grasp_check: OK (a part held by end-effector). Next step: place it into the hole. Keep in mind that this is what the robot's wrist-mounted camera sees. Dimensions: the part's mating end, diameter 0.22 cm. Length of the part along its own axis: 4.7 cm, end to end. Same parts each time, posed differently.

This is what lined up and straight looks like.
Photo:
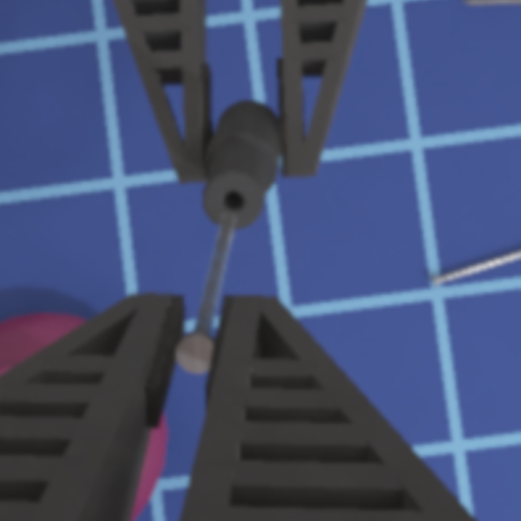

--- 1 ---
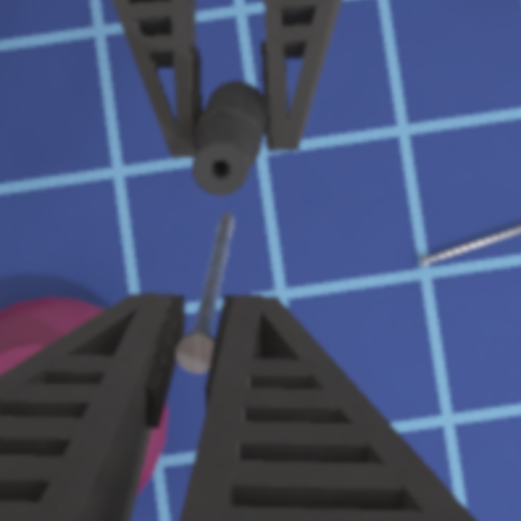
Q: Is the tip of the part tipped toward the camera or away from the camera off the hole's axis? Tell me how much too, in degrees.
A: 0 deg
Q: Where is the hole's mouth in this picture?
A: (220, 169)
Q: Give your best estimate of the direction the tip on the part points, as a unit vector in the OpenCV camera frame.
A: [0.02, -0.28, 0.96]
